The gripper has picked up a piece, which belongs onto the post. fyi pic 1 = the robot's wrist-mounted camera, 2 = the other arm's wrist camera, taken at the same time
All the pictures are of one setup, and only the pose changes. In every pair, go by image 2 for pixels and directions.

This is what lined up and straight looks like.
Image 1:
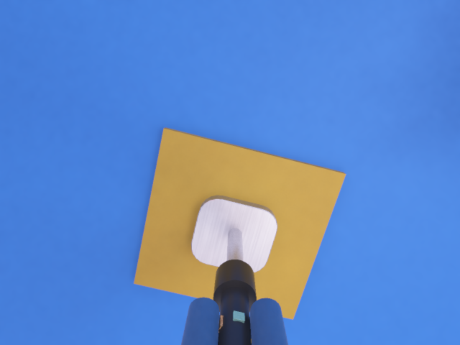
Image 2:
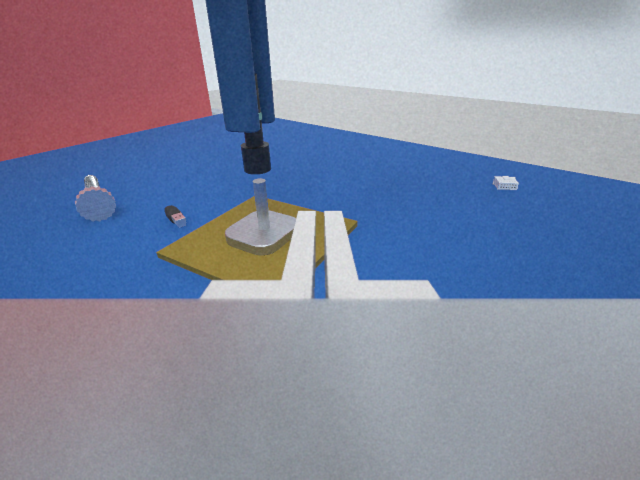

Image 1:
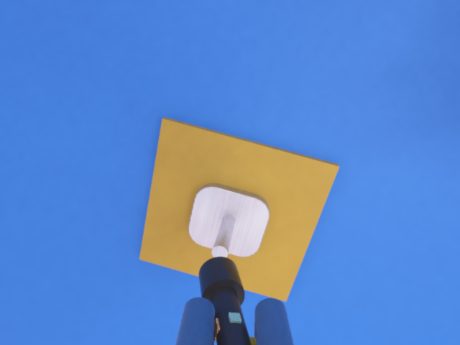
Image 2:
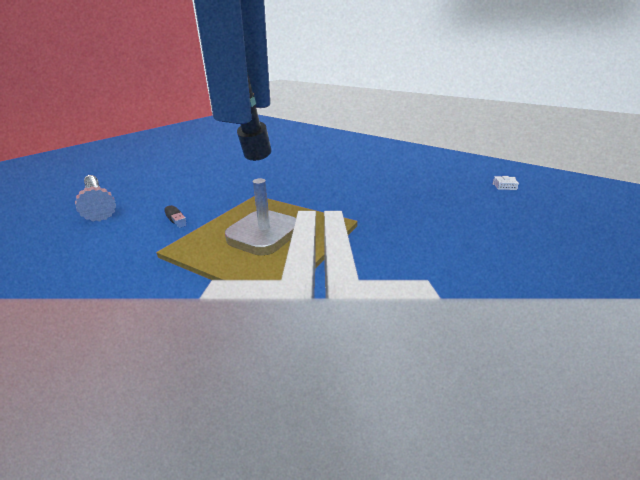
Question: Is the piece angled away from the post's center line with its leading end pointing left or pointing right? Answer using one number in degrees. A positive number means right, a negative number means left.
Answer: 7

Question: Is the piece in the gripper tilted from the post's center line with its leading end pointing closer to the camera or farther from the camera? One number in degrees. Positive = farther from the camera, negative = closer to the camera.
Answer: 15

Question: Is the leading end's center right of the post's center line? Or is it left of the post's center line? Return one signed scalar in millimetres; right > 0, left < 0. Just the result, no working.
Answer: 1

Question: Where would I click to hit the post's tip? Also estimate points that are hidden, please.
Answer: x=259, y=180

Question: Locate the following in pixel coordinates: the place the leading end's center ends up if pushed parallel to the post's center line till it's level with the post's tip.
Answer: x=261, y=182

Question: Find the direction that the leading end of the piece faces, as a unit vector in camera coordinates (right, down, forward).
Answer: [0.09, 0.66, 0.74]

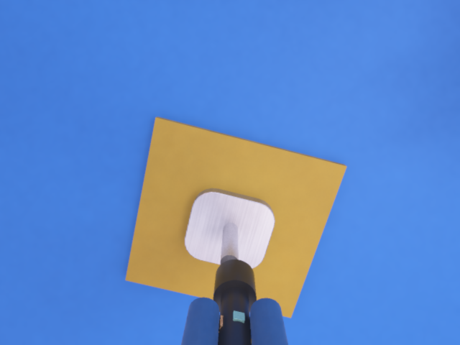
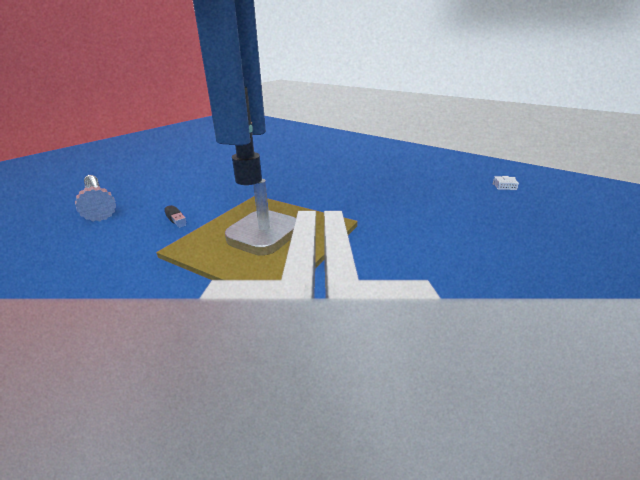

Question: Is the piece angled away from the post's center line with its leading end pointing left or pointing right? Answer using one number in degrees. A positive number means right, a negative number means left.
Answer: 0

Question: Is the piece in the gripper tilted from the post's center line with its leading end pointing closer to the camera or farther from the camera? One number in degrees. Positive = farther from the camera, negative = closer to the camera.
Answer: 0

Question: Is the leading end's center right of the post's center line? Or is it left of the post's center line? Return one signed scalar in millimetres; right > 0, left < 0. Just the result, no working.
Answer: -7

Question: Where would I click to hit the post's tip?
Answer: x=259, y=180

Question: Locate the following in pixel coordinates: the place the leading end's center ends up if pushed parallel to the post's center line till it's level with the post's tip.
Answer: x=248, y=181

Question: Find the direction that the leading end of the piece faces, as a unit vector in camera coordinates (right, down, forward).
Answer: [0.01, 0.85, 0.53]

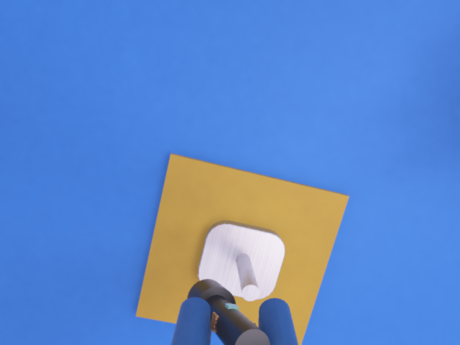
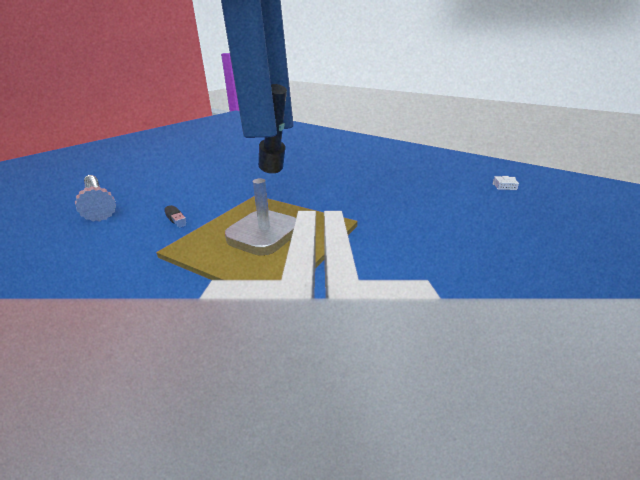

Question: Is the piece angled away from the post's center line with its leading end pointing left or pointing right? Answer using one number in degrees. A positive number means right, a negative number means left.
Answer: -8

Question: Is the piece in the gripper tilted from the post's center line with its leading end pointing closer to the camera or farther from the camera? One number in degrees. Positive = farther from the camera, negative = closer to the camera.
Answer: 20

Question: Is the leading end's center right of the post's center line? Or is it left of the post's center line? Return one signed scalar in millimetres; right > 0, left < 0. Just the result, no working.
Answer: 9

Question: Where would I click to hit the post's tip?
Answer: x=259, y=180

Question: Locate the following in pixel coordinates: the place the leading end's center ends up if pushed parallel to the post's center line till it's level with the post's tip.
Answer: x=271, y=170

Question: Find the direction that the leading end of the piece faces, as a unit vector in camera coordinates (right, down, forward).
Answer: [-0.17, 0.63, 0.76]
